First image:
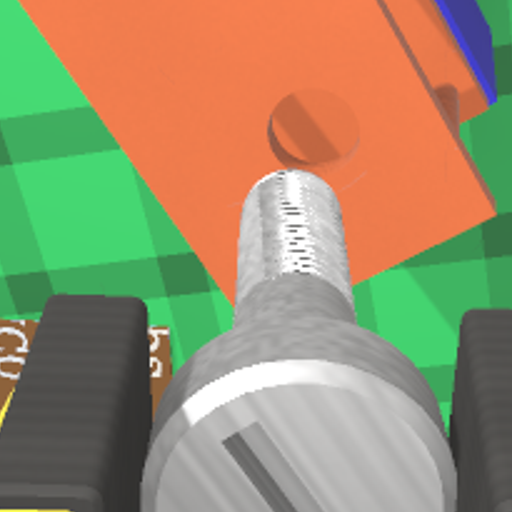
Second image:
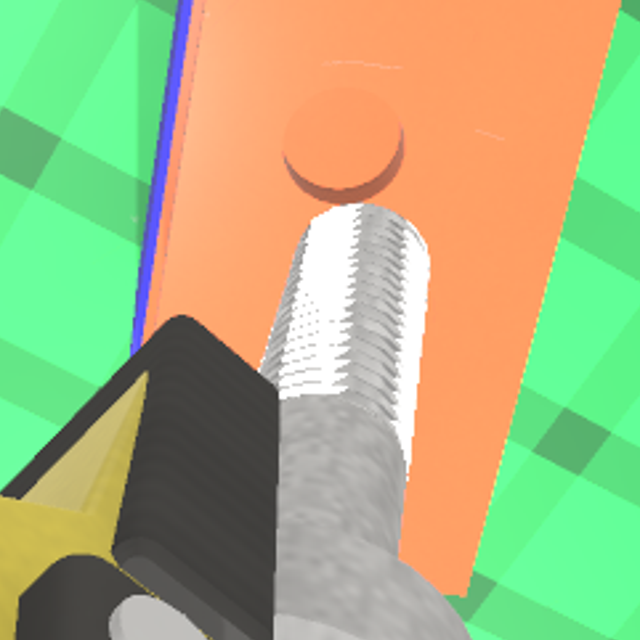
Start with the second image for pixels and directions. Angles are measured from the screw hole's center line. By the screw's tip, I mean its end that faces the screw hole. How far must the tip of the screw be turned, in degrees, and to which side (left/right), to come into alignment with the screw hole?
10 degrees, left

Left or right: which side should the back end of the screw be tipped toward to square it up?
Right

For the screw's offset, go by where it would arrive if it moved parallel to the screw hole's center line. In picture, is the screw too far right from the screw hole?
No

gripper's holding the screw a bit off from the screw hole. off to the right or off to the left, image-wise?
to the left

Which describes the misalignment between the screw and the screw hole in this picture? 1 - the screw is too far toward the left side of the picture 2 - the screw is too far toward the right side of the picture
1

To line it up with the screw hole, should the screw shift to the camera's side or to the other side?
the camera's side

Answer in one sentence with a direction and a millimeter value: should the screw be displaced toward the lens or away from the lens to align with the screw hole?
It should be displaced 0.8 mm toward the lens.

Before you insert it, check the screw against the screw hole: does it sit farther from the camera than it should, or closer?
Farther
